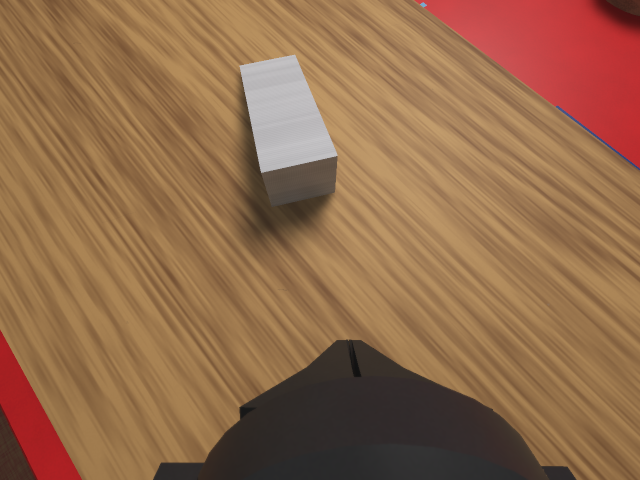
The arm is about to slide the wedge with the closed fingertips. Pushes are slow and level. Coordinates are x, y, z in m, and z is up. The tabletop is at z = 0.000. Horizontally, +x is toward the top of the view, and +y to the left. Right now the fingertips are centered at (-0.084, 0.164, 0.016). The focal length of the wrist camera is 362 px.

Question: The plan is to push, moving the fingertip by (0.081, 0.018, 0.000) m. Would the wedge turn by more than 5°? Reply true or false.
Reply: false
